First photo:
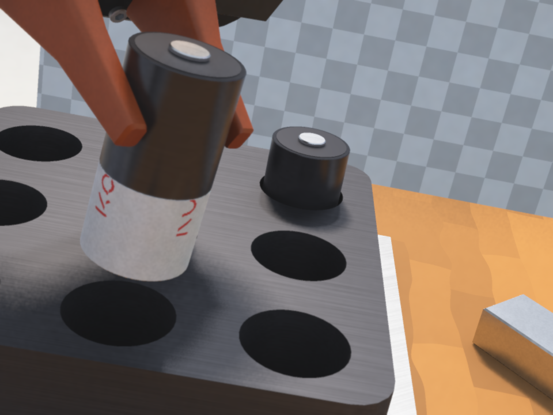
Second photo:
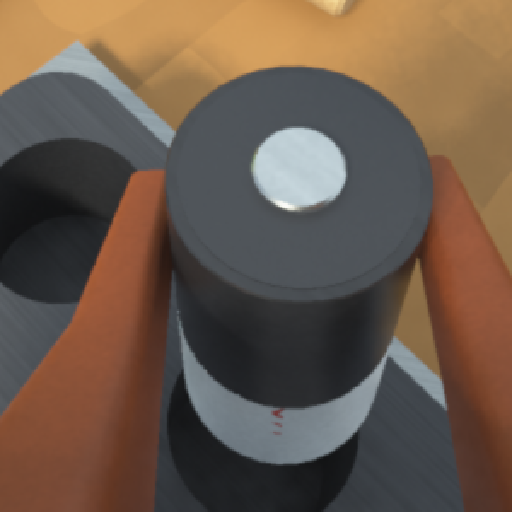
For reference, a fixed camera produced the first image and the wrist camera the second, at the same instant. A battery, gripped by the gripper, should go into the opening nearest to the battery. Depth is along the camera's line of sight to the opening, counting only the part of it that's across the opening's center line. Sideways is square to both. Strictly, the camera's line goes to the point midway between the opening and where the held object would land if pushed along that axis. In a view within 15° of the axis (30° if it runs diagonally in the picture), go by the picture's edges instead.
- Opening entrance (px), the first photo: [118, 311]
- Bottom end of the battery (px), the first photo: [134, 251]
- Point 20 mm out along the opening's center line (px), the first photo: [127, 242]
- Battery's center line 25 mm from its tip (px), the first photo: [160, 157]
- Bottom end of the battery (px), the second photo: [281, 361]
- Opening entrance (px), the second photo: [263, 422]
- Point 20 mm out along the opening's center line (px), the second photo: [282, 385]
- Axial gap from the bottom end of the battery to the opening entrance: 19.3 mm
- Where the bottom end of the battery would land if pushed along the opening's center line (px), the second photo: [263, 398]
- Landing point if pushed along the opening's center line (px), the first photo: [126, 318]

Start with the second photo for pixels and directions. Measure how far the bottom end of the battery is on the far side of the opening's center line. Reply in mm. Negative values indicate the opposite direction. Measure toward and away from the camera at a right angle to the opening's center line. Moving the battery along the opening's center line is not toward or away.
2.9

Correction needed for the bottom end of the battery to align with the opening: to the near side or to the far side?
Near side

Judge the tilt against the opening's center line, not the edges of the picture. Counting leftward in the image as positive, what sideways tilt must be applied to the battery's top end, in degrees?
-7°

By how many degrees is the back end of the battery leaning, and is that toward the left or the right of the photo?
7°, toward the left.

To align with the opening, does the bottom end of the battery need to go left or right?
Right

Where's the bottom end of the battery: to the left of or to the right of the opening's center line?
Left
